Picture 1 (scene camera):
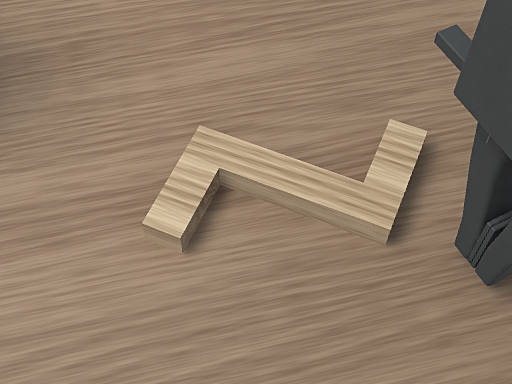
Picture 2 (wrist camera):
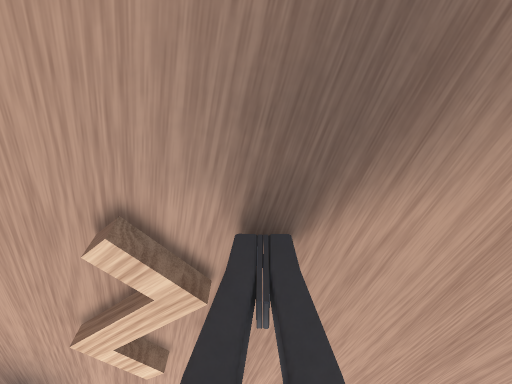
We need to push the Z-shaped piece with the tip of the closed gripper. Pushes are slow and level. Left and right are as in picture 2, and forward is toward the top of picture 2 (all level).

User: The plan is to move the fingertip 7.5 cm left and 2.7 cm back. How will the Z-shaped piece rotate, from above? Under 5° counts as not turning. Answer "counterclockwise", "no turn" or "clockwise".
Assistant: counterclockwise
